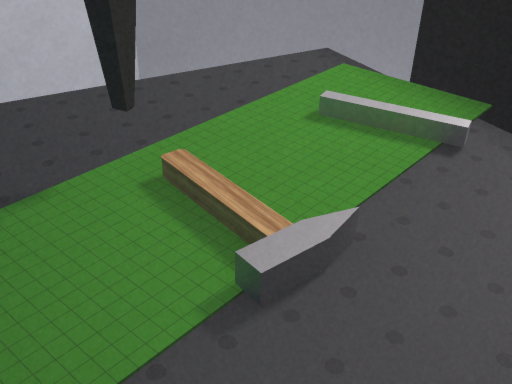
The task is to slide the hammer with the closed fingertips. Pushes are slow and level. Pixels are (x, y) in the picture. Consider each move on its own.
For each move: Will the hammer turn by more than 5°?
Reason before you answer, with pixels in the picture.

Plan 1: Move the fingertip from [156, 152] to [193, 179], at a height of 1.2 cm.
Center of mass: [288, 247]
Looking along the push, its line passes 0.1 cm right of the center of mass.
That leaves almost no lever to turn it.
Answer: No

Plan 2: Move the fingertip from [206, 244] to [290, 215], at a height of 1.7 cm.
Center of mass: [288, 247]
Looking along the push, its line passes 2.7 cm left of the center of mass.
Pushing on the left turns it clockwise.
Answer: Yes
